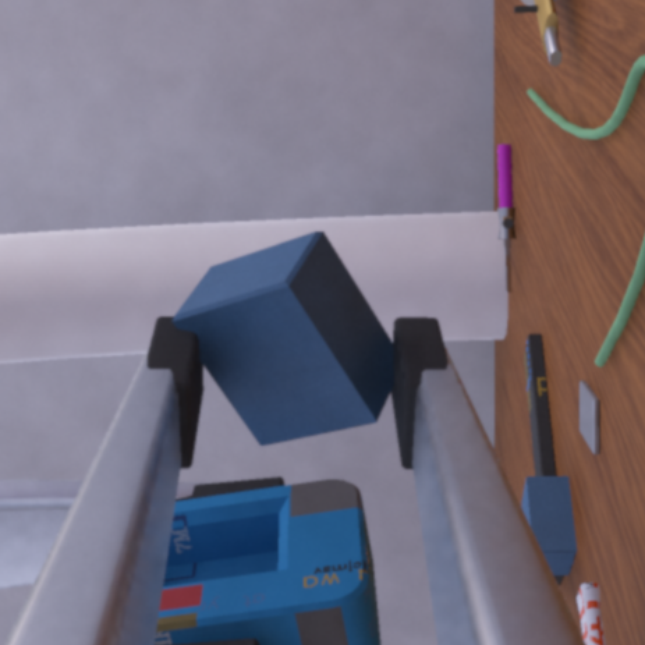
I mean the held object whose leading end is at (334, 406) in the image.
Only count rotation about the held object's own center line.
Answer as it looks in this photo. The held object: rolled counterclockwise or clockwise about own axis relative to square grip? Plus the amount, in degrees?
clockwise, 25°

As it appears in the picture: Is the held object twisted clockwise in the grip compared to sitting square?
yes

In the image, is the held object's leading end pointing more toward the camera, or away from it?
away

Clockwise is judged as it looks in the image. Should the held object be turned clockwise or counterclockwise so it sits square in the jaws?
counterclockwise
